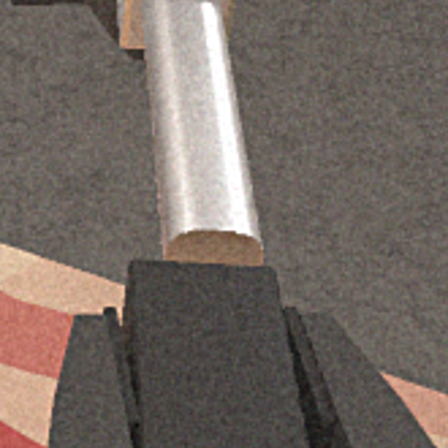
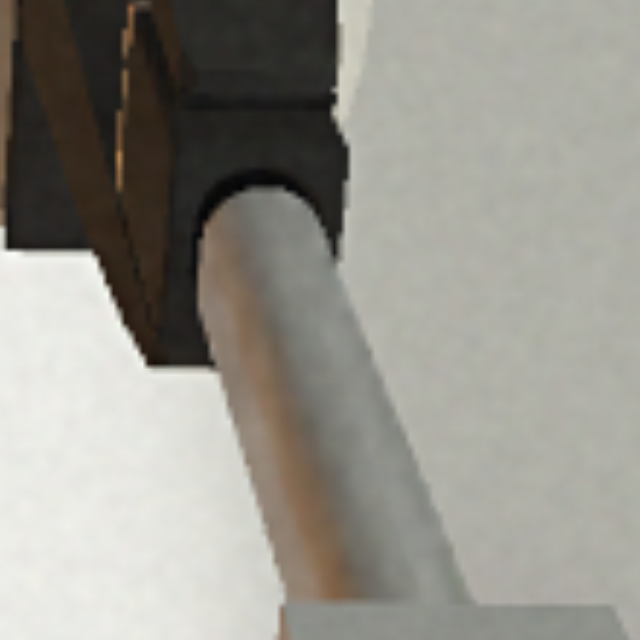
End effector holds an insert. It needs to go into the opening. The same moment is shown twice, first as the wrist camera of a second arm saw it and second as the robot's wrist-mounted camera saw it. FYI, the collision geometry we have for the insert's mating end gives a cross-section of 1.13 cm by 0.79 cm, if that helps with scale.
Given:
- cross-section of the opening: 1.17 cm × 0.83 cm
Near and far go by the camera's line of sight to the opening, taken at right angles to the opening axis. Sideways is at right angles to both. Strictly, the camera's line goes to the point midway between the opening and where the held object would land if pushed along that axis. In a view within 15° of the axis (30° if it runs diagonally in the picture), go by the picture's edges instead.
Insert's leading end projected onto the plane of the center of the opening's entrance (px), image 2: (239, 211)
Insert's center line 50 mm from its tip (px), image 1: (185, 43)
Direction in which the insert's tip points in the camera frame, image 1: [-0.10, 0.62, -0.78]
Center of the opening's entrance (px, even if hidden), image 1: (195, 304)
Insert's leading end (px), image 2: (259, 268)
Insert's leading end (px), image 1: (213, 257)
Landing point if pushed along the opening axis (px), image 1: (221, 315)
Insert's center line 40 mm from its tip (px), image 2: (355, 541)
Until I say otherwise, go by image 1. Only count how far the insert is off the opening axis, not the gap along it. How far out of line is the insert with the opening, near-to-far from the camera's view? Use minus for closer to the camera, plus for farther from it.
+2 mm
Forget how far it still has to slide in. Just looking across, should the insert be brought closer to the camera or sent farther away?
closer
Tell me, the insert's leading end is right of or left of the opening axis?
Right
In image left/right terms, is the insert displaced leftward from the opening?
No
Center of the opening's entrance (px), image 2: (253, 250)
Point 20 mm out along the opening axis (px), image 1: (183, 200)
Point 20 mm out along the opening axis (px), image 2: (293, 367)
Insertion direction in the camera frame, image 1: [-0.10, 0.62, -0.78]
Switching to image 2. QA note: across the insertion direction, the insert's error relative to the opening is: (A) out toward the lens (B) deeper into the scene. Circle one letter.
A
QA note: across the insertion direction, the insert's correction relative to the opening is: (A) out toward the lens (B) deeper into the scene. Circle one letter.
B
